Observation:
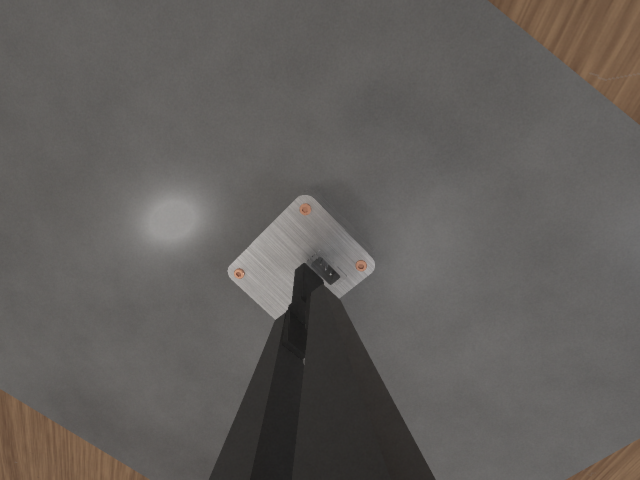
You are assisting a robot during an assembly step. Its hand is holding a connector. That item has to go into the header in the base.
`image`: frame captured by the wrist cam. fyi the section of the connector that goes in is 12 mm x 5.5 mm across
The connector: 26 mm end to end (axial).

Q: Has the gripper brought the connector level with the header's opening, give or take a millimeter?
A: No
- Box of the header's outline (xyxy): [309, 255, 341, 285]
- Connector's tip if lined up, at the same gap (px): (323, 275)
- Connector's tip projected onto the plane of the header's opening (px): (311, 270)
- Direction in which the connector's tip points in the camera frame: [0.00, -0.45, 0.89]
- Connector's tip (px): (309, 275)
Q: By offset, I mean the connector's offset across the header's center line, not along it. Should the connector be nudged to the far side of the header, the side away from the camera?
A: No
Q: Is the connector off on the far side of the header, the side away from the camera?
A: Yes
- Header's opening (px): (325, 270)
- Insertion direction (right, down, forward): [0.16, -0.35, 0.92]
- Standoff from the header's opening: 5 mm
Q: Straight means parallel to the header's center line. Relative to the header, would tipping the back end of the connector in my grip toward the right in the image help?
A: No
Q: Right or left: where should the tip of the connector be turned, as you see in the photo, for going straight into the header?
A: right
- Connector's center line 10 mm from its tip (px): (309, 289)
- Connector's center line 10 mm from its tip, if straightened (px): (304, 286)
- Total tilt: 11 deg
